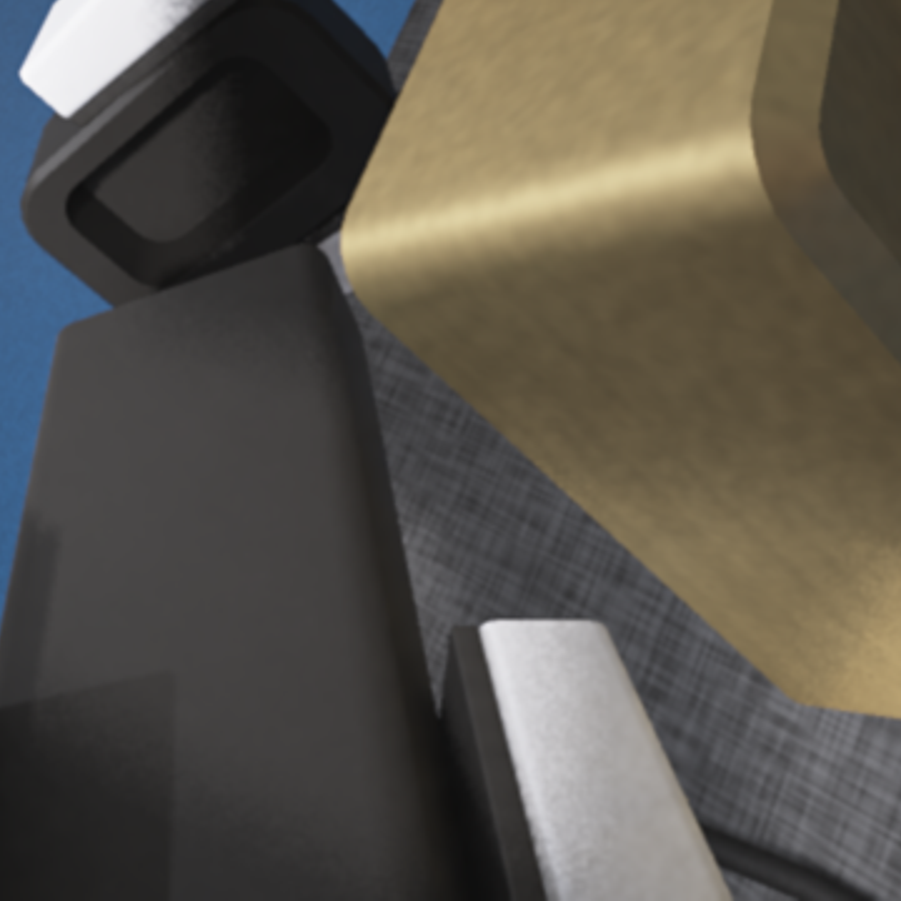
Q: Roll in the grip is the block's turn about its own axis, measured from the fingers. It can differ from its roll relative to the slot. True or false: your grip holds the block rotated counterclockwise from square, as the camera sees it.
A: True

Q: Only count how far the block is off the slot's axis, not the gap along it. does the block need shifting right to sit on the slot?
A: no

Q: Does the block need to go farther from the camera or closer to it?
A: Closer to the camera, by 1 mm.

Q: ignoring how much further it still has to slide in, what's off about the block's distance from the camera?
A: it's too far

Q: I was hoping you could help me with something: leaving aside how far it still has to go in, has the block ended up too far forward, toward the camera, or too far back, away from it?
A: back

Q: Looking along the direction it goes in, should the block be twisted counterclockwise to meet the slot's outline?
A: Yes.

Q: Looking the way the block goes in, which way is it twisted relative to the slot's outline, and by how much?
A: Clockwise, 21°
